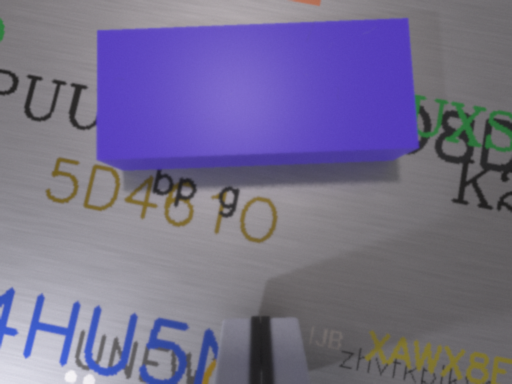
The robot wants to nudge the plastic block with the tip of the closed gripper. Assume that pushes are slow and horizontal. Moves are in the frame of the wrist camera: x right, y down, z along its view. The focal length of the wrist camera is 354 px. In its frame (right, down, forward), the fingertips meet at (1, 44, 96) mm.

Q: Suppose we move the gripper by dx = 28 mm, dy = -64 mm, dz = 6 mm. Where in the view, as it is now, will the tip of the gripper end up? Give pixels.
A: (357, 123)

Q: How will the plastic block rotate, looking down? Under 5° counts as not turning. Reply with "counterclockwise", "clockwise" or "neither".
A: counterclockwise
